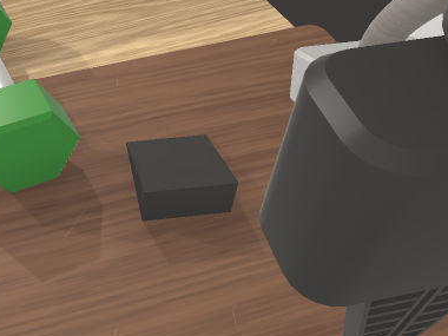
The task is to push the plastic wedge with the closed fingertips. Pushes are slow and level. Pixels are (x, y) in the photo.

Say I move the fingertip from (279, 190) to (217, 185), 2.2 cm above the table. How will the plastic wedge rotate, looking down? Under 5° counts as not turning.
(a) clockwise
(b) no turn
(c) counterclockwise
a
